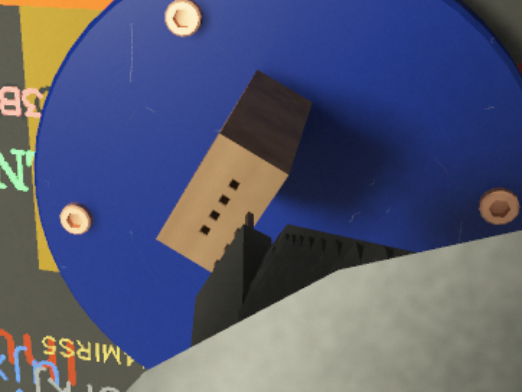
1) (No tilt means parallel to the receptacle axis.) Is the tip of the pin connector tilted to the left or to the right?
The tip is tilted to the left.
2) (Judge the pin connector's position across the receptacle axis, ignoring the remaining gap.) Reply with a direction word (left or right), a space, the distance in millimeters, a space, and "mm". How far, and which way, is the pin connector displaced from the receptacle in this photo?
right 3.1 mm
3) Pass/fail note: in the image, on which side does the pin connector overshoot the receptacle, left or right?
Right
